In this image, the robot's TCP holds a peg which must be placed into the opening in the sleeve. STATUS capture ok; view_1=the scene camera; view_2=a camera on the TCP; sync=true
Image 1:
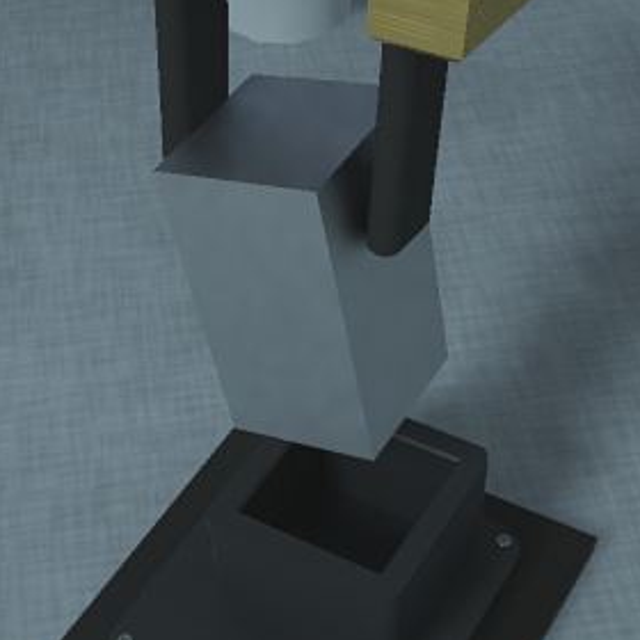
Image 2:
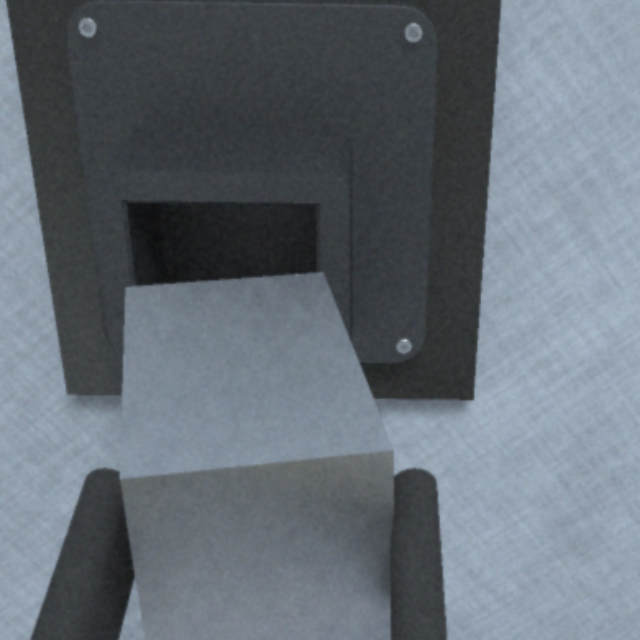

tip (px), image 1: [341, 392]
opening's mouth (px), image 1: [348, 484]
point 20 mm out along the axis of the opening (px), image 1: [347, 426]
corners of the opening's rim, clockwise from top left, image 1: [319, 405], [456, 459], [381, 571], [239, 509]
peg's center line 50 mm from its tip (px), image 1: [296, 193]
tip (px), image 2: [233, 366]
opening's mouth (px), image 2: [226, 294]
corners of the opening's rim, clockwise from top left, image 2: [125, 204], [315, 207], [318, 377], [144, 374]
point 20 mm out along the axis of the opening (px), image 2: [213, 333]
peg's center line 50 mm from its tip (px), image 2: [258, 516]
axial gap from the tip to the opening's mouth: 24.7 mm
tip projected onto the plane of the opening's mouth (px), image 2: [247, 316]
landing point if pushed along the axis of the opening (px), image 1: [343, 464]

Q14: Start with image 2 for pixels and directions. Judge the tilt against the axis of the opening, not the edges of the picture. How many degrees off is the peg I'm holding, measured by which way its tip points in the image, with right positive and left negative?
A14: -11.1°

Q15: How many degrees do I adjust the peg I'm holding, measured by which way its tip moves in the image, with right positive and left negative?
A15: 11.1°

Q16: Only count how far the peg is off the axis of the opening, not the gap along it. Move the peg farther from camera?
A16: No

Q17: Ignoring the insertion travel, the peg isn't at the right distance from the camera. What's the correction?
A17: Bring it closer to the camera.

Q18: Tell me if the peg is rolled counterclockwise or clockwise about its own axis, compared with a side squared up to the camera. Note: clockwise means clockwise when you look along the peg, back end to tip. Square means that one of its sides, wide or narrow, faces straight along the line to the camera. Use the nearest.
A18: clockwise
